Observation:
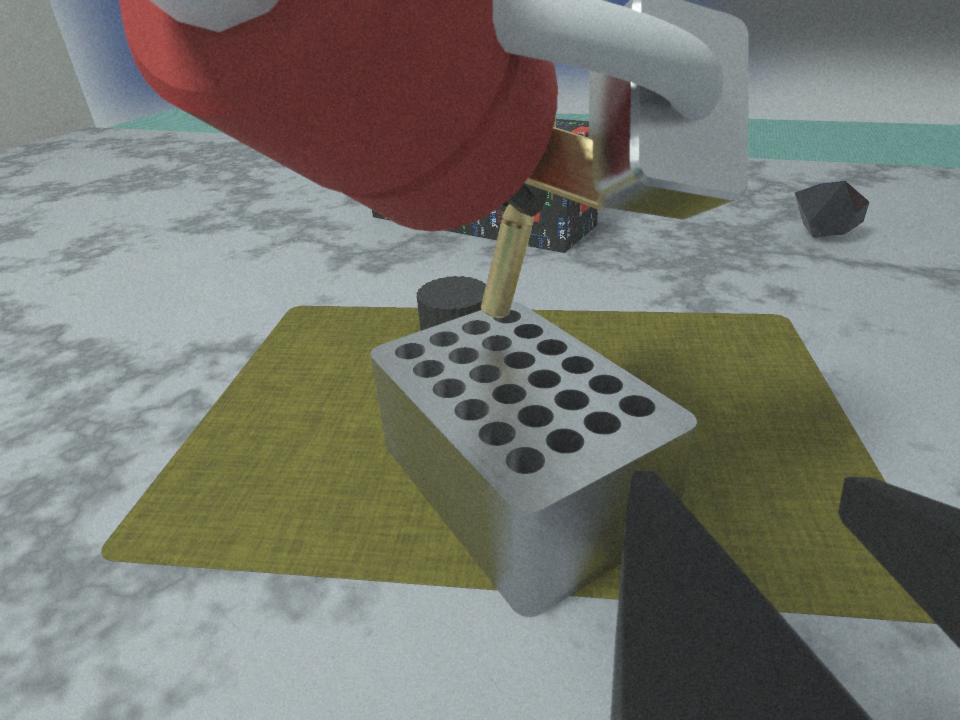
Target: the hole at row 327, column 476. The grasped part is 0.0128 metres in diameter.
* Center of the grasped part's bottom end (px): [494, 312]
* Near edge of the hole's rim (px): [476, 334]
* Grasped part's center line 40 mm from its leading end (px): [516, 224]
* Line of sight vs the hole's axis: 60 degrees
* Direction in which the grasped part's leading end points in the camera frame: [-0.22, 0.86, 0.46]
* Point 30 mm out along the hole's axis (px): [472, 266]
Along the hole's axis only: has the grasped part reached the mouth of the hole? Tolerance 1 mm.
No
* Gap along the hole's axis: 10.5 mm
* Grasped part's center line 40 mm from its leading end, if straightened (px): [491, 225]
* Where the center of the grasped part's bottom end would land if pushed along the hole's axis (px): [495, 333]
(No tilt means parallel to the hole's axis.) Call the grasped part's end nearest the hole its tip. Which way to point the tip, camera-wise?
Away from the camera.
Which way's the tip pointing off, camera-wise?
Toward the camera.
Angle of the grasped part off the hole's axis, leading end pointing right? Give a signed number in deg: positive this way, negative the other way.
-15
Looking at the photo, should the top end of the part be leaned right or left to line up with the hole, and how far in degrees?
Left, 15°
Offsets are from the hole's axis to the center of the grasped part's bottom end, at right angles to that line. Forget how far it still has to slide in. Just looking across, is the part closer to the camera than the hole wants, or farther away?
closer
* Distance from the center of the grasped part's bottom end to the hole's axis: 10.3 mm
